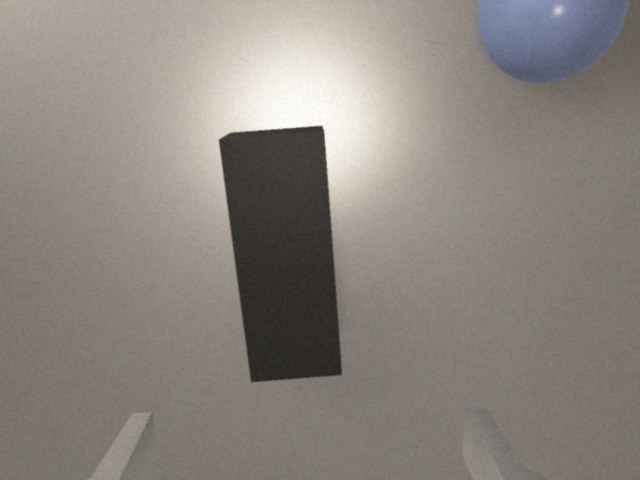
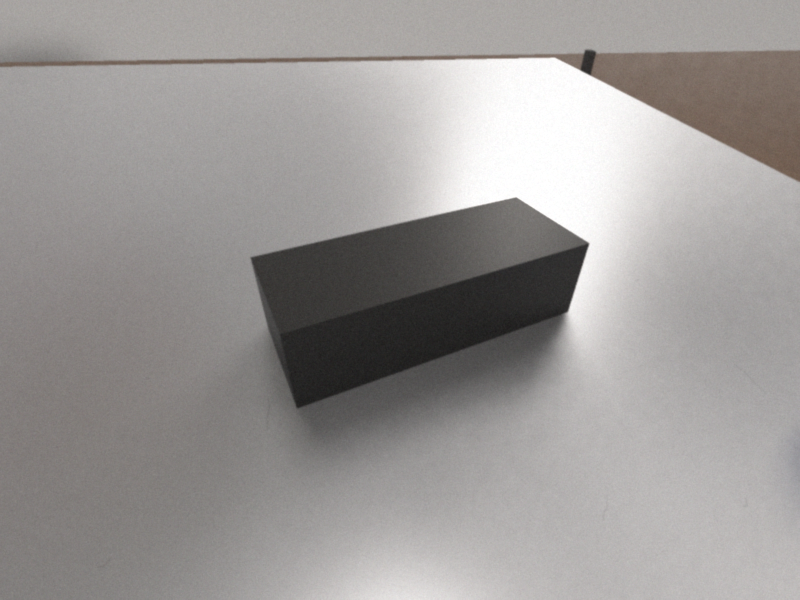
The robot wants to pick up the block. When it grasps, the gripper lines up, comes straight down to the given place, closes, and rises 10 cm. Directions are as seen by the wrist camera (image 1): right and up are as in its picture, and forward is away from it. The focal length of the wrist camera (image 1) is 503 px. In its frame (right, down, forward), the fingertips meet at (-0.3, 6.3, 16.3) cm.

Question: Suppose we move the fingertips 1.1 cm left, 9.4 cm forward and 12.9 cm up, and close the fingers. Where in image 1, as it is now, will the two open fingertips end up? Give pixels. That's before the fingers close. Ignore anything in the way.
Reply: (193, 111) and (389, 111)

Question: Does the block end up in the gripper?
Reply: No.

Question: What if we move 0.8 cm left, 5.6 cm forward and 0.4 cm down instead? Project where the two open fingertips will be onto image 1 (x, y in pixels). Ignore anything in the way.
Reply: (177, 394) and (408, 391)

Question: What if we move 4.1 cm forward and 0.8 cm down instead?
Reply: (187, 417) and (434, 413)

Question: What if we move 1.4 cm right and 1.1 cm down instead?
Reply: (198, 470) and (506, 465)

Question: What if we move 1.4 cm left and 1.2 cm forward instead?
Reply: (125, 421) and (413, 416)
